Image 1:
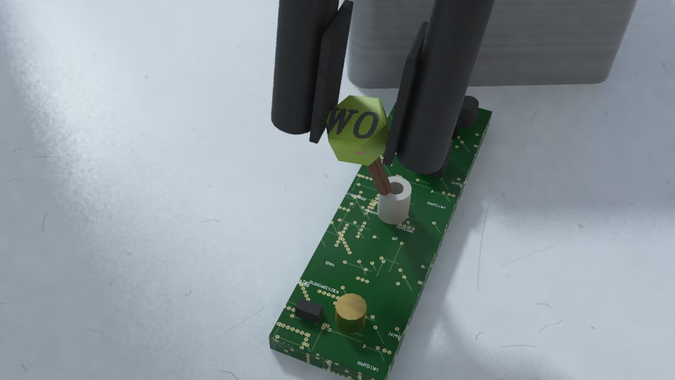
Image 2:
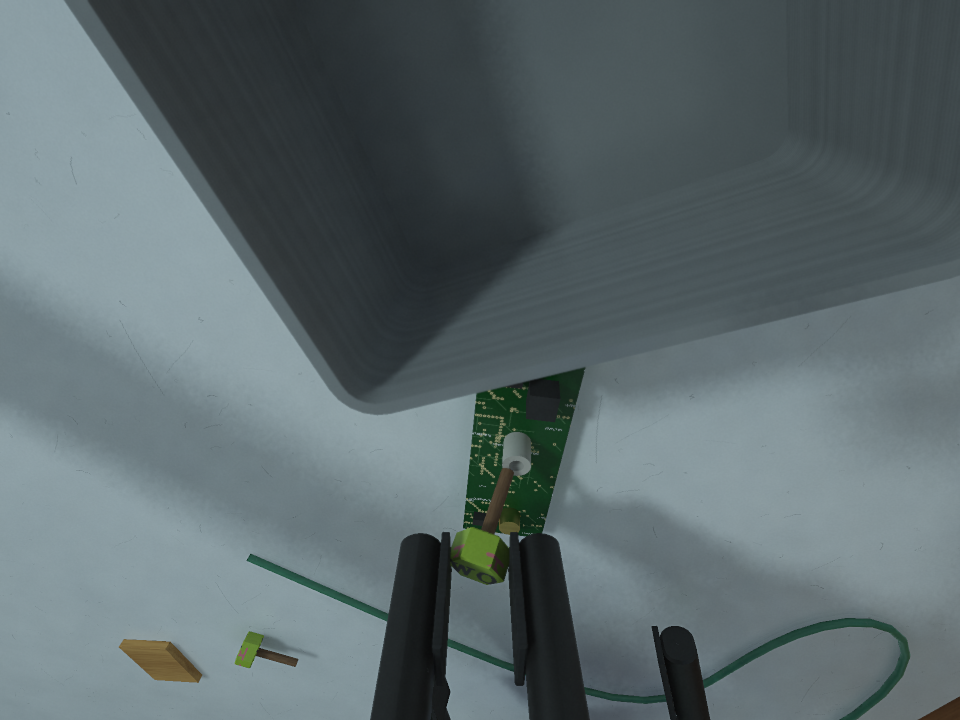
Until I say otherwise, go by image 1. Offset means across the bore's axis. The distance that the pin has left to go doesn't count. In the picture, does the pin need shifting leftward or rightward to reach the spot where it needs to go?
It needs shifting rightward.
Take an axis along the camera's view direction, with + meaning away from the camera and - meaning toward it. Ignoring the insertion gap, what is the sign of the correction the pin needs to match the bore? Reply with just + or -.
+
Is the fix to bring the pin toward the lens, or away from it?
Away from the lens, 1 mm.
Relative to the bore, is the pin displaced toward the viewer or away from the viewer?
Toward the viewer
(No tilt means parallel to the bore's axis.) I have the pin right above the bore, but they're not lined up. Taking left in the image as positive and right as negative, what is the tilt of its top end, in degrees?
16°
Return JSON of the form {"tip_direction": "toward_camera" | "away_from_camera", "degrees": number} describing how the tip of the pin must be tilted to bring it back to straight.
{"tip_direction": "toward_camera", "degrees": 10}
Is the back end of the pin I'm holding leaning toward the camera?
Yes.
